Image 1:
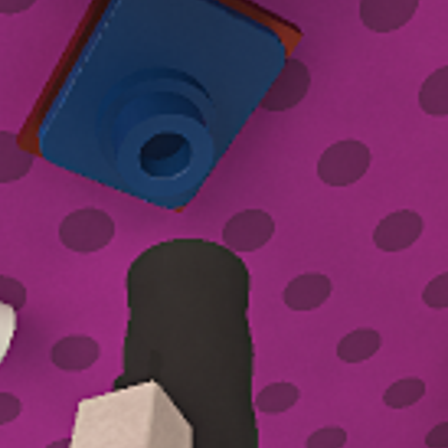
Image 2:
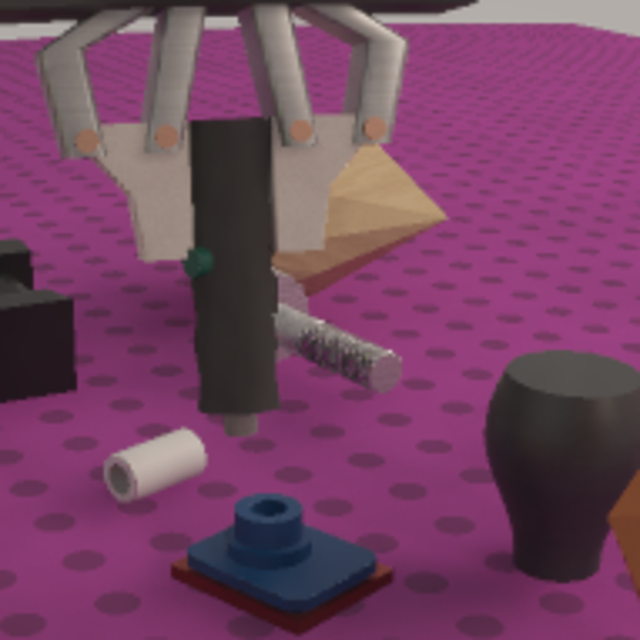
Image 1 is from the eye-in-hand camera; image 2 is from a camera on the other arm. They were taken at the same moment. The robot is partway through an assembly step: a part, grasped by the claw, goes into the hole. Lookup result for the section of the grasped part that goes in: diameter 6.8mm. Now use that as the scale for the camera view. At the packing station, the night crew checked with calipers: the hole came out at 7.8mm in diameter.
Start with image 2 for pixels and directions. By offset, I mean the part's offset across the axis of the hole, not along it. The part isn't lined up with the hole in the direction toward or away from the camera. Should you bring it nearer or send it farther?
Nearer
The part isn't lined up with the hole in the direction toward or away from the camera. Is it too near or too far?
Too far
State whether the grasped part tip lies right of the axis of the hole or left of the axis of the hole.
Left
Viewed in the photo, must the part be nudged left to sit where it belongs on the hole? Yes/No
No
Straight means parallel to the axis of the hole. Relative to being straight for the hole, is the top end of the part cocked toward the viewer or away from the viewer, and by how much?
Away from the viewer, 12°
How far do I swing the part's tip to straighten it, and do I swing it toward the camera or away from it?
12°, away from the camera
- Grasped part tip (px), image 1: (188, 255)
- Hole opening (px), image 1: (166, 156)
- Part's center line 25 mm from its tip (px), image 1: (188, 400)
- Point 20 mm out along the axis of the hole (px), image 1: (192, 240)
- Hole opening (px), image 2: (268, 507)
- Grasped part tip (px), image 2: (240, 433)
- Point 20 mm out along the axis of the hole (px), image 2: (269, 417)
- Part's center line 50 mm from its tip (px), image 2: (228, 184)
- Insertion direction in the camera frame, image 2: [-0.06, 0.92, 0.40]
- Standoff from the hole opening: 16 mm
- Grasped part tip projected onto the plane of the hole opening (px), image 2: (241, 505)
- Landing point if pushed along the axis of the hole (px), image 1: (167, 188)
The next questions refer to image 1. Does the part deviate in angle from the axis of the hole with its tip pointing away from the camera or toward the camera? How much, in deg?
Toward, 3°
